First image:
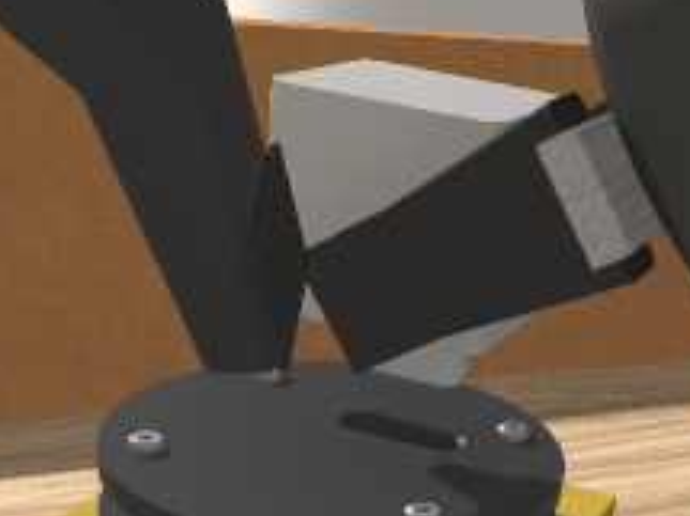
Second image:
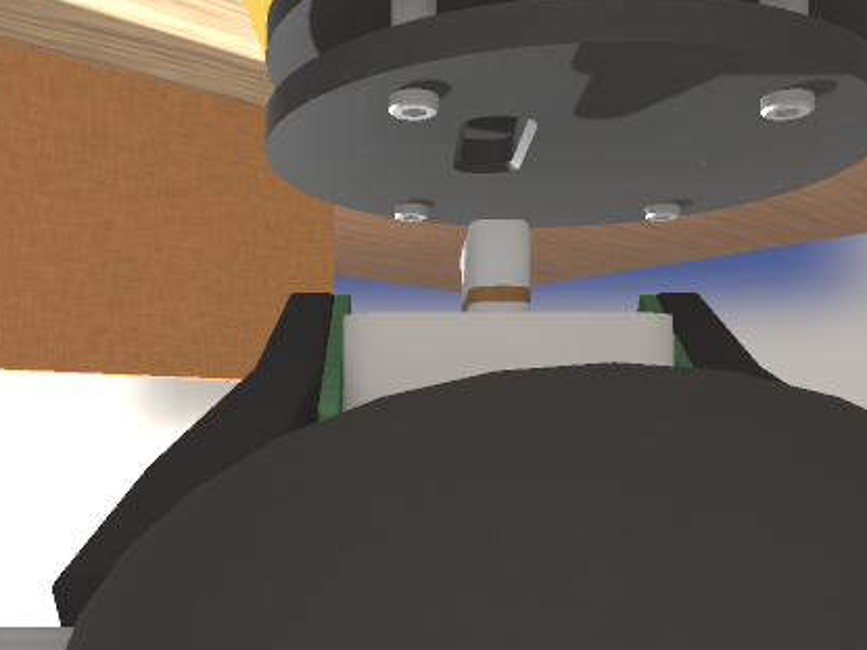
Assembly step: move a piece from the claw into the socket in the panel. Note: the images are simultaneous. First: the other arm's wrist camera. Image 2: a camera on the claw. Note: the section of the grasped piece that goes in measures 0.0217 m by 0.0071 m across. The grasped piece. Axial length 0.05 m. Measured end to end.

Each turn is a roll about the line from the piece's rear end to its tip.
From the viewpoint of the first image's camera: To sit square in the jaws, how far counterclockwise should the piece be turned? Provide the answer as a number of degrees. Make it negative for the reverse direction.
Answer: 0
